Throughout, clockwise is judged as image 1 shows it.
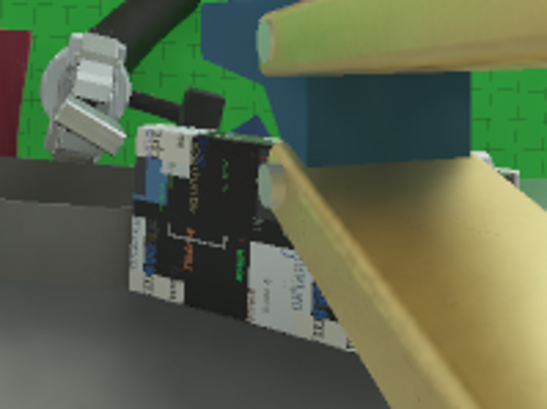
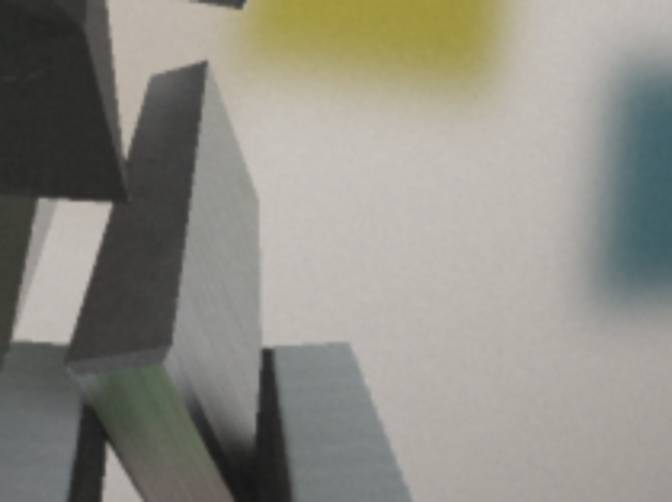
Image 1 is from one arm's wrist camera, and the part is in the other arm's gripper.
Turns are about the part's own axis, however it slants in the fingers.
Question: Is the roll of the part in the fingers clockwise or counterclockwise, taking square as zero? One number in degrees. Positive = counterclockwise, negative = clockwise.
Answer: -19
